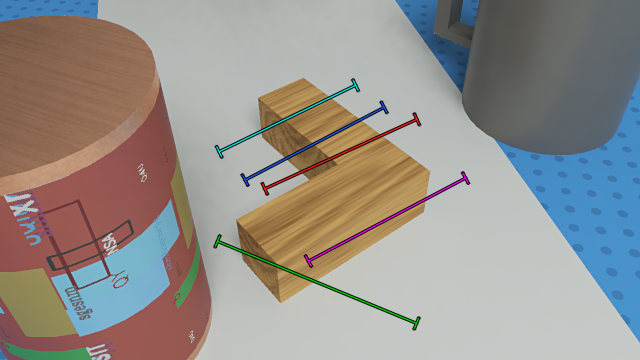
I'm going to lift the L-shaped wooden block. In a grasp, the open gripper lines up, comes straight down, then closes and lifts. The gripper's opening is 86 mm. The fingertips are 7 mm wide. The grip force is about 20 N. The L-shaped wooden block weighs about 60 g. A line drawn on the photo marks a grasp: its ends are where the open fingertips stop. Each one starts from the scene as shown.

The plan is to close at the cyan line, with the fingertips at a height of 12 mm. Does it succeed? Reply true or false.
true

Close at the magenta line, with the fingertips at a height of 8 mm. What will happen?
A finger hits the L-shaped wooden block on the way in.

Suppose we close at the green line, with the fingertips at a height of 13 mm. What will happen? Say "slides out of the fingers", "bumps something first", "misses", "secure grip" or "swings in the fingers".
bumps something first
